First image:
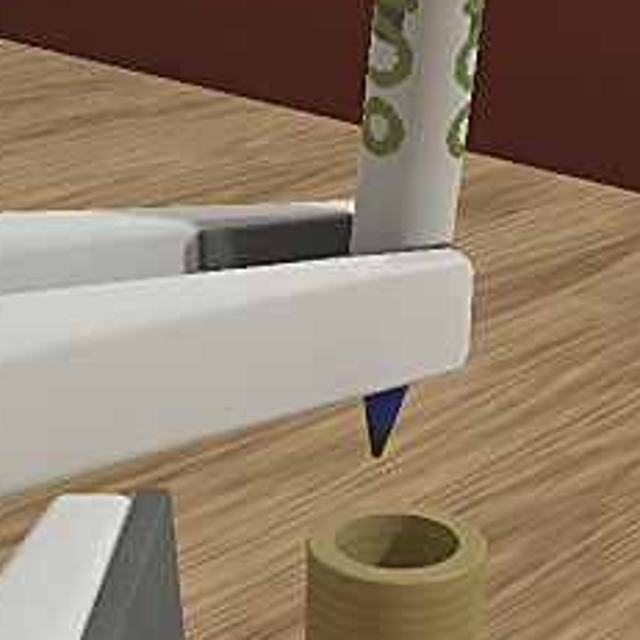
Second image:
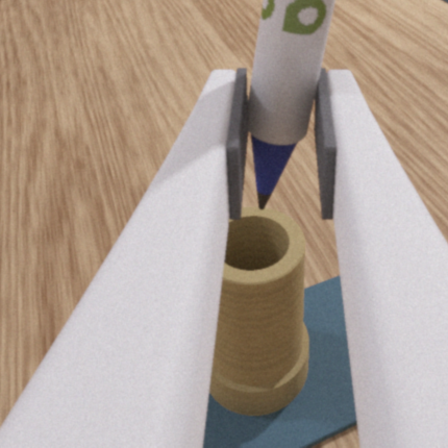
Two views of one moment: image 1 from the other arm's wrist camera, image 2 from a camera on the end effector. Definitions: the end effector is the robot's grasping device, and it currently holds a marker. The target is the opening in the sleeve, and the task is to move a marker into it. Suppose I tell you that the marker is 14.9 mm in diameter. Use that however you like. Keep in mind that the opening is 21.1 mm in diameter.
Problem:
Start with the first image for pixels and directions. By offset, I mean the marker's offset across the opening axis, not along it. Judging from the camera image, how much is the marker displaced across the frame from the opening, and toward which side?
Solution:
4 mm toward the left
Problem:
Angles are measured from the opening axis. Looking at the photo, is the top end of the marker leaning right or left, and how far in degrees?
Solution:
Right, 4°
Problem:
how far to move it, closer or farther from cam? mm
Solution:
farther, 6 mm
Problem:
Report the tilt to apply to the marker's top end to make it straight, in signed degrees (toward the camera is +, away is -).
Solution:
-8°
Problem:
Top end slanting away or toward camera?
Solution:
toward
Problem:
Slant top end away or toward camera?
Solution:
away
